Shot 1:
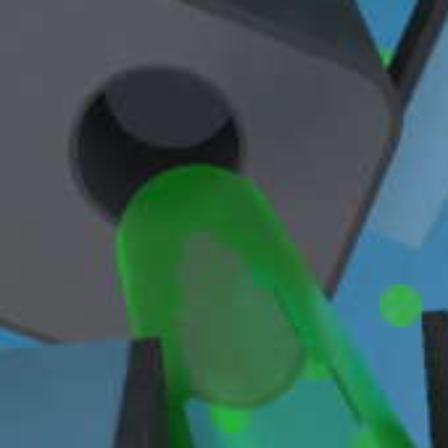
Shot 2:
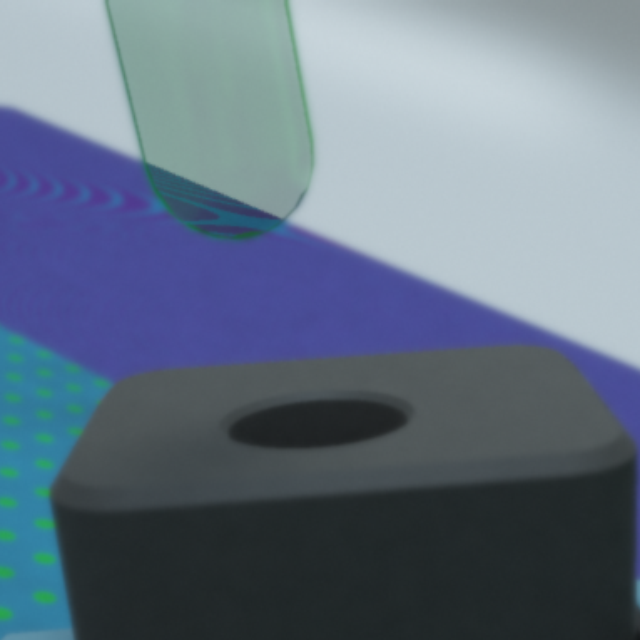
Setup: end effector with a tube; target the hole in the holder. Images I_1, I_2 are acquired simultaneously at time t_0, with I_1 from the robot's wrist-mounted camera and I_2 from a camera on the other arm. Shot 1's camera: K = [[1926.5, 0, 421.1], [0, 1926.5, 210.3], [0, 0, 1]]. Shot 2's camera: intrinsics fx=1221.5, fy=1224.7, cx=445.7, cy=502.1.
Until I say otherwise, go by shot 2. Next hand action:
Tilt the tube's back end 6.0° right and 3.0° away from the camera, pivoting on its leading end. Move the tube 3.9 mm right and 1.9 mm towards the camera. Then guide it straight in.
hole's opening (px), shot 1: (158, 152)
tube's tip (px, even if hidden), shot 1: (191, 227)
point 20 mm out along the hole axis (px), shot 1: (147, 209)
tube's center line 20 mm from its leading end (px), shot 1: (219, 296)
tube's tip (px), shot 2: (247, 236)
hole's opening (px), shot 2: (317, 417)
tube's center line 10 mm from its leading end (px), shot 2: (217, 92)
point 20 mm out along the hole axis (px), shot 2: (293, 141)
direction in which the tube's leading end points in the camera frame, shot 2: [0.14, 0.90, 0.42]
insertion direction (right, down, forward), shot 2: [0.05, 0.93, 0.36]
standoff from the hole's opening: 13.5 mm
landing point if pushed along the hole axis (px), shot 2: (265, 414)
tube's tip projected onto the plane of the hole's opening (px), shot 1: (195, 188)
